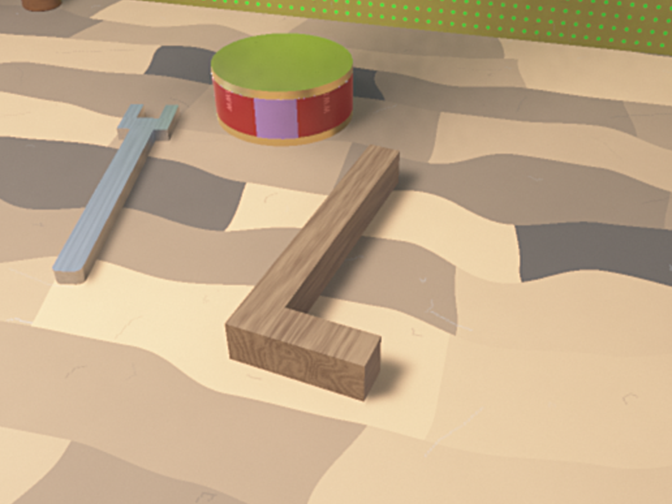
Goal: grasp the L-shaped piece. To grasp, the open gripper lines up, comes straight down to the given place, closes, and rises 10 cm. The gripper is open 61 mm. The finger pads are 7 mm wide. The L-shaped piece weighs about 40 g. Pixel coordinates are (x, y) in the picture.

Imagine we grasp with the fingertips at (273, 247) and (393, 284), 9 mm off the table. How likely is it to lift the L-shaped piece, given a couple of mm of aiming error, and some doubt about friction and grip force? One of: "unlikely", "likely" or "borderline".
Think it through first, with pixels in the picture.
Way in: clear.
The fingers overlap it by 11 mm from their tips.
Width at the pads: 17 mm
Once gripped, the pads press on it head-on.
Weight: about 40 g
Center of mass: (325, 262), 5 mm horizontally from the middle of where it's gripped
The pads can hold that.
Answer: likely
